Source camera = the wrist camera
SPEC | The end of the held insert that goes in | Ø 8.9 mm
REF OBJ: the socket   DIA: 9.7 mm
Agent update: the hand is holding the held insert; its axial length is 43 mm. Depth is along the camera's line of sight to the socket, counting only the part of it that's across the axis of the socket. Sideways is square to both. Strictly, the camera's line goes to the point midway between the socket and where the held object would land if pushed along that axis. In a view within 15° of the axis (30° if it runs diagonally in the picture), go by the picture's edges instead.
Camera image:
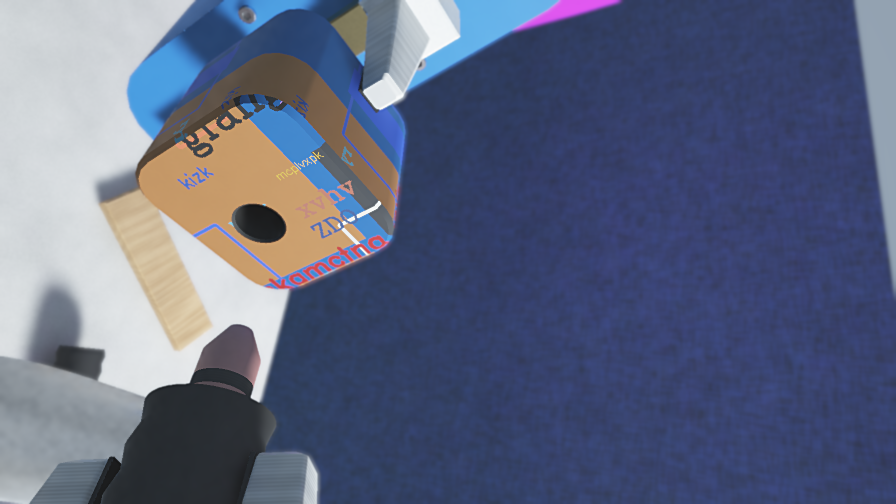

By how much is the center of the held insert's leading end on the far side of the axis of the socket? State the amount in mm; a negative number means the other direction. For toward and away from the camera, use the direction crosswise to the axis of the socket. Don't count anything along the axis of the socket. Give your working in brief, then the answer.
Leading end at (240, 331), socket at (259, 224)
Gap along the axis ≈ 28.3 mm
Pushed straight in, it lands at (280, 214)
Its miss has a component of 15.8 px towards the camera
Scale that way ≈ 3.58 px/mm
Offset = 15.8 / 3.58 = 4.4 mm
Final answer: -4.4

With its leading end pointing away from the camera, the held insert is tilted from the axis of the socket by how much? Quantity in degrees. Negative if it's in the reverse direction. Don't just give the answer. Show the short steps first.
If it were straight, the held insert would be seen about 56° from end-on
It's seen about 58° from end-on
Its back end leans 58 - 56 = 2° away from the camera, so its leading end points towards the camera
Final answer: -2
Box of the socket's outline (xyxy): [234, 205, 283, 241]
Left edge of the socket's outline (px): (234, 215)
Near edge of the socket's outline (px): (264, 207)
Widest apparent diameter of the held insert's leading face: 26 px
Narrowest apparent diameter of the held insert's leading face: 13 px
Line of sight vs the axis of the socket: 46 deg
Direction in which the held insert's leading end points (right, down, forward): [0.03, -0.73, 0.68]
